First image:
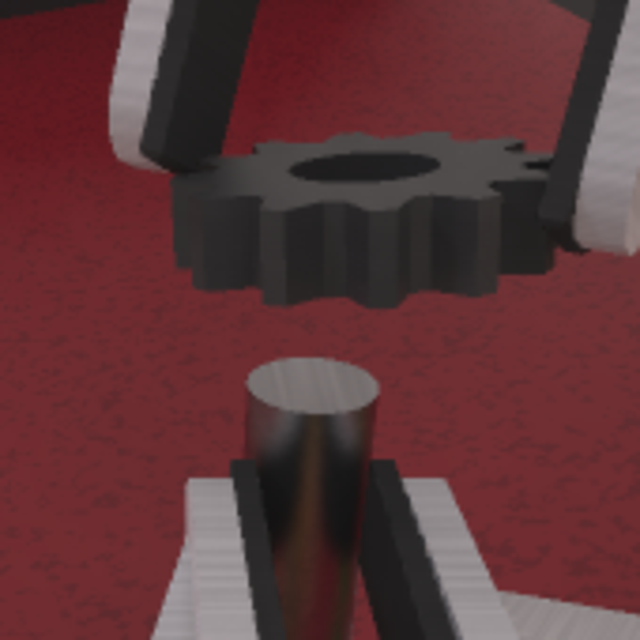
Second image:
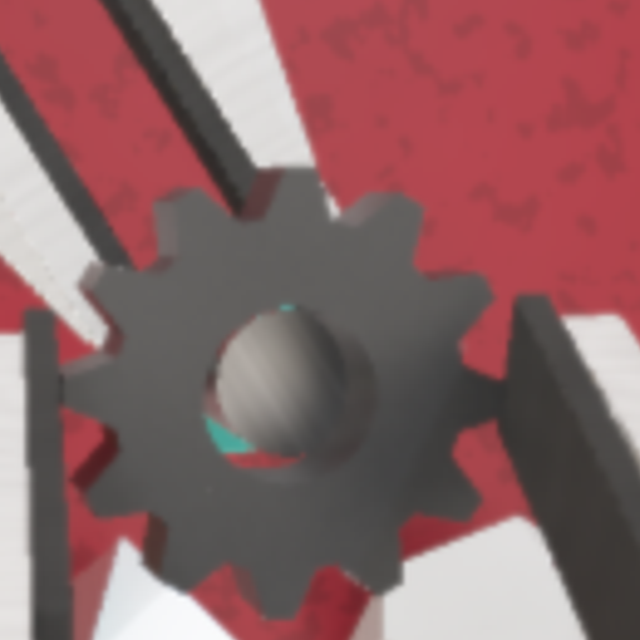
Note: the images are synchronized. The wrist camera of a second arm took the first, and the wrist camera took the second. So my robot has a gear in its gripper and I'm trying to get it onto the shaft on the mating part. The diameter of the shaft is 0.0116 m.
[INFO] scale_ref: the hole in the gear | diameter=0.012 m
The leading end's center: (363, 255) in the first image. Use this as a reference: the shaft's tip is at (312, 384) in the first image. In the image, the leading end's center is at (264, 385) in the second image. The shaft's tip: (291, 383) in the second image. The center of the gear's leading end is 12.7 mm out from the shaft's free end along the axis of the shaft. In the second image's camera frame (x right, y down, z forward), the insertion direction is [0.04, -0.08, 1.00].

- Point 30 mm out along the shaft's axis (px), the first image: (342, 29)
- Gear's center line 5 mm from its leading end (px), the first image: (363, 193)
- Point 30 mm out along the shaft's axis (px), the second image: (361, 406)
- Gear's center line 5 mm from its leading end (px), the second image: (282, 393)
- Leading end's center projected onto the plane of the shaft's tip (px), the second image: (243, 378)
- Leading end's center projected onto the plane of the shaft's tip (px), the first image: (350, 396)

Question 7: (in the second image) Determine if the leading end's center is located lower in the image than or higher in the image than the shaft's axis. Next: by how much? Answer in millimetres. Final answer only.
0.4 mm higher

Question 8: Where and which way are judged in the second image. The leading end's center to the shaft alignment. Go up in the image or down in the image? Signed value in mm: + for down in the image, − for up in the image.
+0.4

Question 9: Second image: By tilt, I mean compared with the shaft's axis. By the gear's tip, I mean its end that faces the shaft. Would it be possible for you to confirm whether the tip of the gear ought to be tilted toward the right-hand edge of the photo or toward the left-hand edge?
It ought to be tilted toward the right-hand edge.

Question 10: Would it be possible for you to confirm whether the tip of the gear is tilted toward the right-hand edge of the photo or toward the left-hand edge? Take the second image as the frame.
It is tilted toward the left-hand edge.

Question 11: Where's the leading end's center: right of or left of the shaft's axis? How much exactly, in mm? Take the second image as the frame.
3.8 mm left

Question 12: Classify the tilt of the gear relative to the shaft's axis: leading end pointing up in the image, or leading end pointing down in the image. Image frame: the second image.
Up

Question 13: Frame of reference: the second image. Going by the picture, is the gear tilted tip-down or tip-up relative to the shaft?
tip-up
